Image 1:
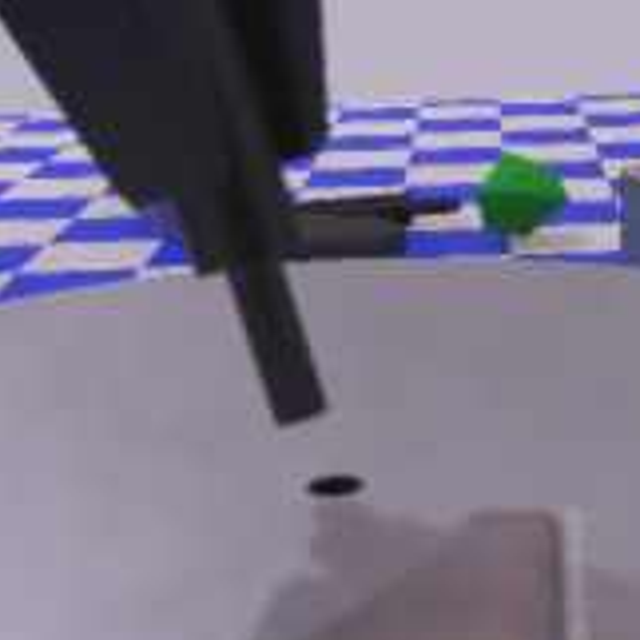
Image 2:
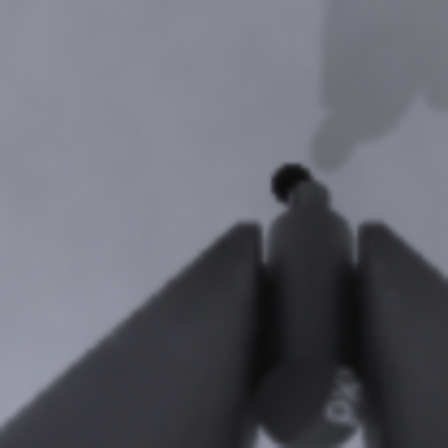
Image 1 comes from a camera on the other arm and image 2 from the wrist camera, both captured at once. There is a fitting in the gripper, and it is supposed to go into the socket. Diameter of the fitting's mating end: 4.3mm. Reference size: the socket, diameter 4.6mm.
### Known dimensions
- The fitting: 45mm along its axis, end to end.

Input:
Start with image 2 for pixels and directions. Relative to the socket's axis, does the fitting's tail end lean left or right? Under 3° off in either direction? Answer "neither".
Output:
neither
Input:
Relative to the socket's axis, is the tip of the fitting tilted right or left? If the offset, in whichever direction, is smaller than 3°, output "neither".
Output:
neither
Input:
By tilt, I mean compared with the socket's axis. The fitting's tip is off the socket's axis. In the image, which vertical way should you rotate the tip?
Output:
Down
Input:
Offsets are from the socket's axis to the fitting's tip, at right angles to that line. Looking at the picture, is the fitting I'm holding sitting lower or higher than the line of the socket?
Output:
lower
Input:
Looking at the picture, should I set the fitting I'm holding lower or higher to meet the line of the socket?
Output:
higher
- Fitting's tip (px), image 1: [302, 417]
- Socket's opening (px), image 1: [334, 486]
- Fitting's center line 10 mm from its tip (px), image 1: [261, 292]
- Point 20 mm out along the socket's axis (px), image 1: [315, 236]
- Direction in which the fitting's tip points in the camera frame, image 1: [0.28, 0.94, 0.21]
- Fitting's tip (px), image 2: [310, 199]
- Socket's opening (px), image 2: [292, 184]
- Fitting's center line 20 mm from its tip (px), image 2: [310, 277]
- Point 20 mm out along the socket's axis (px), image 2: [285, 200]
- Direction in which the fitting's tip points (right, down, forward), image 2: [0.00, -0.38, 0.92]
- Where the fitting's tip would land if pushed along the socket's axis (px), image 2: [311, 194]
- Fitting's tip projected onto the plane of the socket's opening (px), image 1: [308, 492]
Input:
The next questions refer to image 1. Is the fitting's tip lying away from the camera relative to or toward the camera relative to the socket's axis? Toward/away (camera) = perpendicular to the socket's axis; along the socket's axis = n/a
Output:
Toward
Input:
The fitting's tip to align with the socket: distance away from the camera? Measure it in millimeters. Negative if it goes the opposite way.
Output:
1
